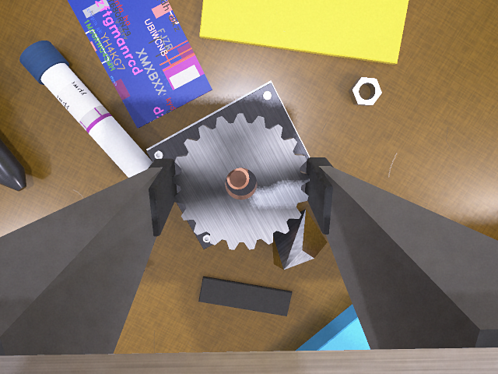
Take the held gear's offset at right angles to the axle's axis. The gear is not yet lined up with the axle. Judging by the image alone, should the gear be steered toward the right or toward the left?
Toward the left
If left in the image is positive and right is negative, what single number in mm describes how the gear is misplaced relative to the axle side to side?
-1 mm
